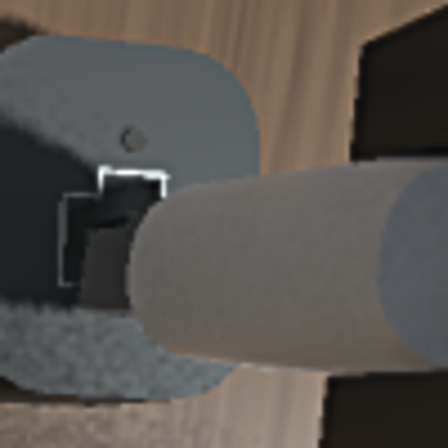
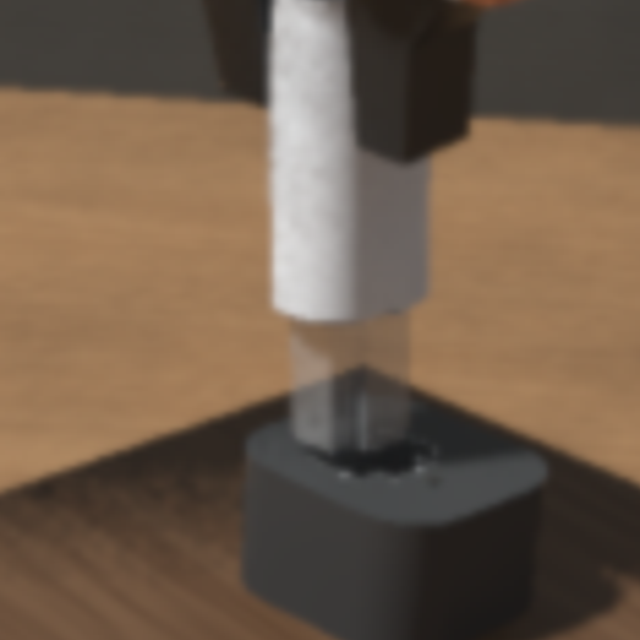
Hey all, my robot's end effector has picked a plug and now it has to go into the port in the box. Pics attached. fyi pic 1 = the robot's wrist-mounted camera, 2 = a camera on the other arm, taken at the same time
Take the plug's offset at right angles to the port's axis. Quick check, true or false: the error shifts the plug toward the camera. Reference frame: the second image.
False

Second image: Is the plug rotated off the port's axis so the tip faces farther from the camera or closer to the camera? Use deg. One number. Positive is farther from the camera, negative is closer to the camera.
-4

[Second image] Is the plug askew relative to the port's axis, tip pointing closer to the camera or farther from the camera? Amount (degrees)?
closer, 4°

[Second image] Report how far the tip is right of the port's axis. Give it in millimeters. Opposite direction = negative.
-2.8

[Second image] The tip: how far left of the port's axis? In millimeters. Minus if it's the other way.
2.8

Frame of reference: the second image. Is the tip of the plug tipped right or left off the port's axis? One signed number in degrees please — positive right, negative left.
4
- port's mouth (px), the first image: (130, 244)
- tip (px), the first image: (145, 280)
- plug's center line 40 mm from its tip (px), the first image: (418, 271)
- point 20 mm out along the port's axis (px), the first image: (247, 211)
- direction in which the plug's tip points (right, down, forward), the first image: [-0.29, -0.12, 0.95]
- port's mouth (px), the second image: (374, 454)
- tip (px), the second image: (351, 434)
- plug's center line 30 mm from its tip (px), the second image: (351, 163)
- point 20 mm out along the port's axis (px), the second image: (388, 282)
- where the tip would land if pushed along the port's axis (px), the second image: (350, 446)
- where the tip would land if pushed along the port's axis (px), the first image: (137, 281)

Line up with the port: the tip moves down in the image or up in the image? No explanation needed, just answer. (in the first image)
up
